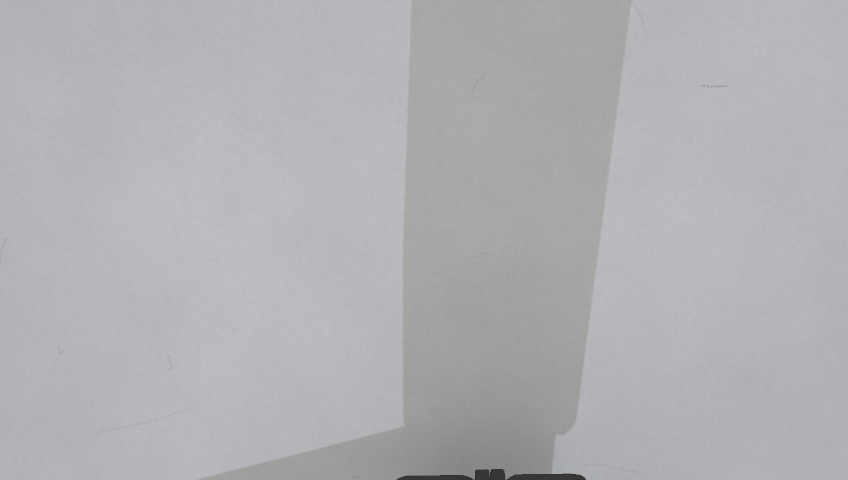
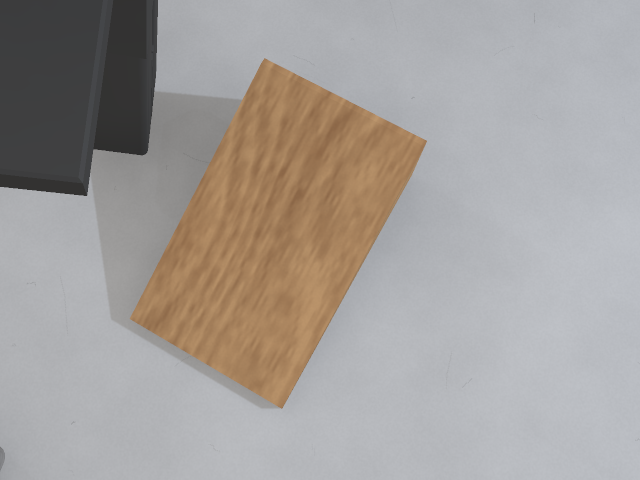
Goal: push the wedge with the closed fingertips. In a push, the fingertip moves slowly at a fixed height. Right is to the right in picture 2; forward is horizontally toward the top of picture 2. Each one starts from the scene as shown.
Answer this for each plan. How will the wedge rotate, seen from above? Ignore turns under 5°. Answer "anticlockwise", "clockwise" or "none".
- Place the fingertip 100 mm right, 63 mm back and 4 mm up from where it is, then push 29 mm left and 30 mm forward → anticlockwise
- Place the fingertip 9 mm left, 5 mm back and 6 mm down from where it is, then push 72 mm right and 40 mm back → anticlockwise
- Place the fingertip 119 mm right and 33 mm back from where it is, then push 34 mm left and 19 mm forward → anticlockwise
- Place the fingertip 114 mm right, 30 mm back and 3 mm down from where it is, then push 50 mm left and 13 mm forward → anticlockwise
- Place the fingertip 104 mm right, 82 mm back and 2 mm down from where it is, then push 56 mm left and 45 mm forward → clockwise
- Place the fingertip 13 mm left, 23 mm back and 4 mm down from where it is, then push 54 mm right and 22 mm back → anticlockwise
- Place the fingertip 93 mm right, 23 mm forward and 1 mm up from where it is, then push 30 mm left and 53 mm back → none
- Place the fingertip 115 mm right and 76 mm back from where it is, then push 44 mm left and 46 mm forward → anticlockwise
